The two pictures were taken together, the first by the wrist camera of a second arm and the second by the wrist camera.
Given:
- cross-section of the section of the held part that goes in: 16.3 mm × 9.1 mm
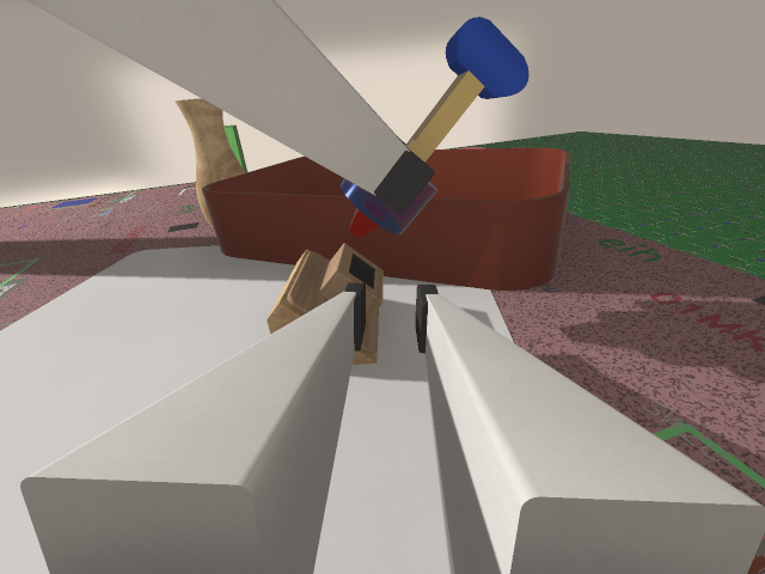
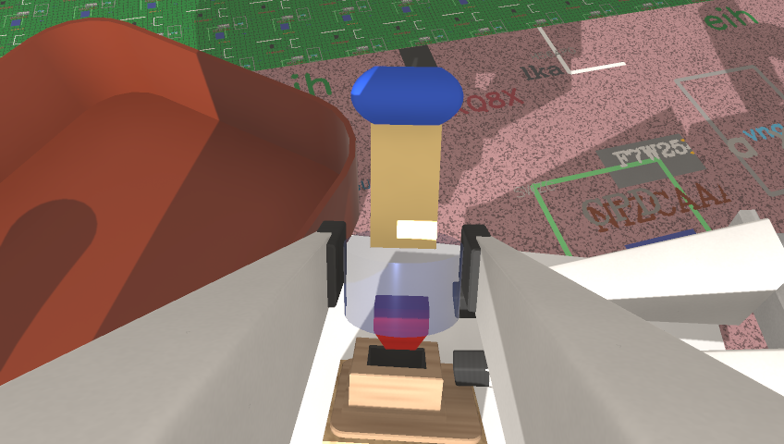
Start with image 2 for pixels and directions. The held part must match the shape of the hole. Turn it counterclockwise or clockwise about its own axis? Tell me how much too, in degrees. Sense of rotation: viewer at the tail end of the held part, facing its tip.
counterclockwise, 1 degree
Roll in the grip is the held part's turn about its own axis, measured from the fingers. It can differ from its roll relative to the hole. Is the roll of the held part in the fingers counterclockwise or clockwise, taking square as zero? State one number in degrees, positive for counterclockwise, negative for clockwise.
0
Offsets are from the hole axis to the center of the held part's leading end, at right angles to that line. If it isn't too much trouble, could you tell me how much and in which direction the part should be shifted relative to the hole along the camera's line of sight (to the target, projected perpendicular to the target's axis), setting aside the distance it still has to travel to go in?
13 mm away from the camera
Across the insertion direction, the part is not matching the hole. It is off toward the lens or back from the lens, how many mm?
Toward the lens, 13 mm.
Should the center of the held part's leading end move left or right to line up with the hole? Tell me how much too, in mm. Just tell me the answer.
left, 1 mm
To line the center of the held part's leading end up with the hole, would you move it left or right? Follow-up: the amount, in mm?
left, 1 mm
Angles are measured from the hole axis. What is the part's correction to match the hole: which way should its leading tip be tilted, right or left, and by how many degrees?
Left, 2 degrees
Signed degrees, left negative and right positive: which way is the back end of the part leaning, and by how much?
-2°
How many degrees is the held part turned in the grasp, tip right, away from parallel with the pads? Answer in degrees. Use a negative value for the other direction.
0
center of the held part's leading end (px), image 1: [354, 231]
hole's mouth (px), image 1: [362, 270]
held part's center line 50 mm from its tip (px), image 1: [436, 125]
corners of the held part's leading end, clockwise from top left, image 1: [350, 224], [360, 231], [359, 238], [348, 230]
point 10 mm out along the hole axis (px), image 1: [376, 253]
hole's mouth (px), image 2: [396, 356]
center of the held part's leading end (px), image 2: [400, 345]
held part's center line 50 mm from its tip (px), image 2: [404, 187]
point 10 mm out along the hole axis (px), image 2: [398, 330]
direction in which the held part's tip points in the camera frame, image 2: [-0.02, 0.96, 0.29]
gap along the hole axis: 13 mm
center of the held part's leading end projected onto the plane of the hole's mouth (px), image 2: [398, 379]
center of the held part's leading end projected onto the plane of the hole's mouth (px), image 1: [337, 253]
